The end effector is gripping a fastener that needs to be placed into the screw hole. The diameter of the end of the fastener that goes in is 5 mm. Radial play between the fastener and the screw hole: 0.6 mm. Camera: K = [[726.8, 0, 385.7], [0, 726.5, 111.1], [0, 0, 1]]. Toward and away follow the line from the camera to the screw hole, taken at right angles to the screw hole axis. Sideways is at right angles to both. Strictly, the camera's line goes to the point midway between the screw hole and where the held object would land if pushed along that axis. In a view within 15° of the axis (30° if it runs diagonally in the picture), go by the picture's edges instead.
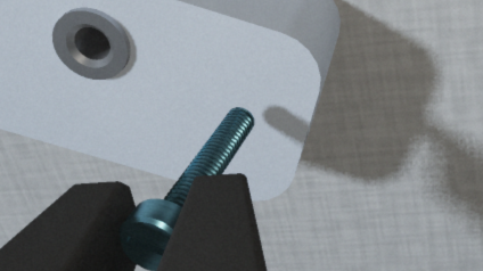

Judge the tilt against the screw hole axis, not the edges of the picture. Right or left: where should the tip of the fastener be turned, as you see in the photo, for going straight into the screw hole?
left
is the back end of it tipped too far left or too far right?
left
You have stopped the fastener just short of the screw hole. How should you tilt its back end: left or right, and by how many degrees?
Right, 5°
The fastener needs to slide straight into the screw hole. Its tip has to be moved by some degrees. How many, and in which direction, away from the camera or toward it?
4 degrees, away from the camera.
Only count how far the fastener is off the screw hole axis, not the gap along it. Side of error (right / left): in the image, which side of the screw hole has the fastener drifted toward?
Right
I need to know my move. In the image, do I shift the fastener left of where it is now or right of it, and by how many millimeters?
Left of it, 27.0 mm
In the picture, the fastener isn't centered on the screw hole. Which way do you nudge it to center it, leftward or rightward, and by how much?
Leftward, 27.0 mm
